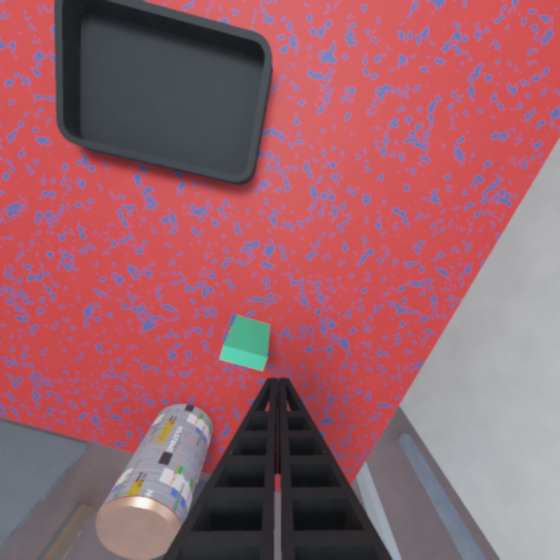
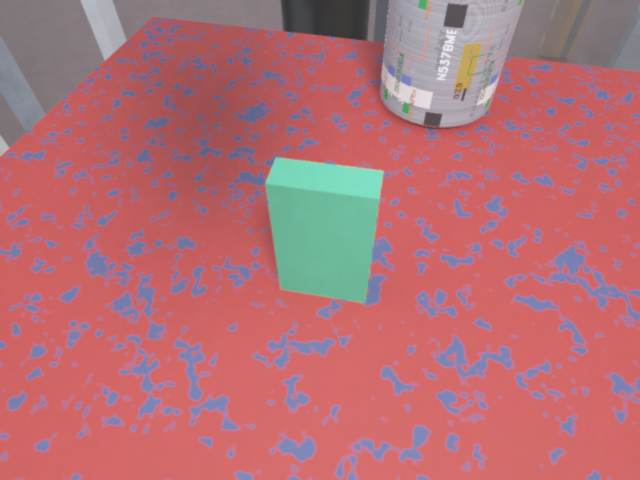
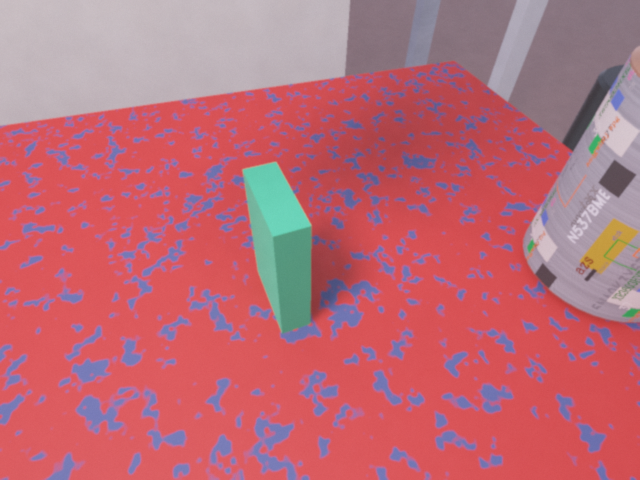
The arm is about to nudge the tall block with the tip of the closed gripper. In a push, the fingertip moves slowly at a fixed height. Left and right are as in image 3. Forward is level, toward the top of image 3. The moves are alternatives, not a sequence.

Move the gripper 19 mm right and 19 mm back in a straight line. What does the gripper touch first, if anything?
Nothing

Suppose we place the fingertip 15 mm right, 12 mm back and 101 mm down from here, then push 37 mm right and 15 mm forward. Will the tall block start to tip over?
Yes

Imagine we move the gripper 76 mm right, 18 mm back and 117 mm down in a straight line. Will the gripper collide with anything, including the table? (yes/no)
yes

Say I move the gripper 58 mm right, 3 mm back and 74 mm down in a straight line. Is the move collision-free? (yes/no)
yes

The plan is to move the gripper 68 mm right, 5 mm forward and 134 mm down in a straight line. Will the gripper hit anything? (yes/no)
yes

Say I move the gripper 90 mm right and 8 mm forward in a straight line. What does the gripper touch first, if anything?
Nothing
